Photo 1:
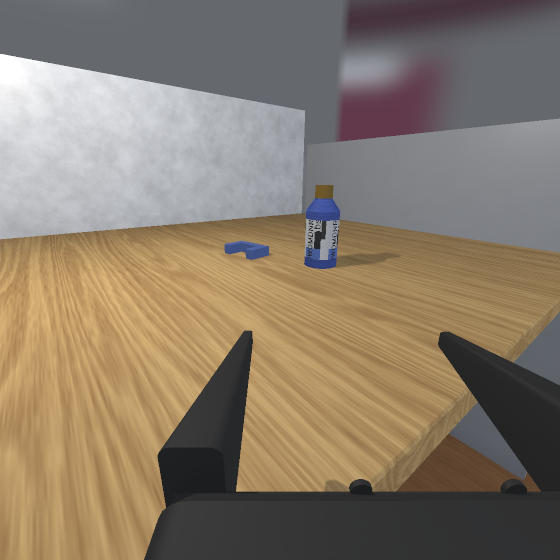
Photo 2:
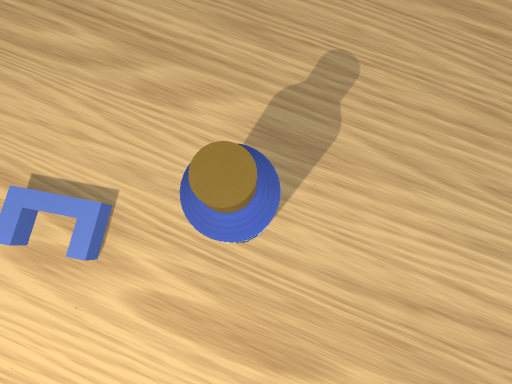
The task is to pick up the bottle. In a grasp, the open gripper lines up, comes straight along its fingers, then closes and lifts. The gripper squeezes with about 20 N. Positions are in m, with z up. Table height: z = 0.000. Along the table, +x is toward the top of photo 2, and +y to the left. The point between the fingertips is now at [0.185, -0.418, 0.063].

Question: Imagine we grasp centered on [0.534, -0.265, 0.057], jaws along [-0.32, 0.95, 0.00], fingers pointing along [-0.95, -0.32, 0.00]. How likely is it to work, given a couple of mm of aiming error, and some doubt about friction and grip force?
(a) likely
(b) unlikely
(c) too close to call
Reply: b
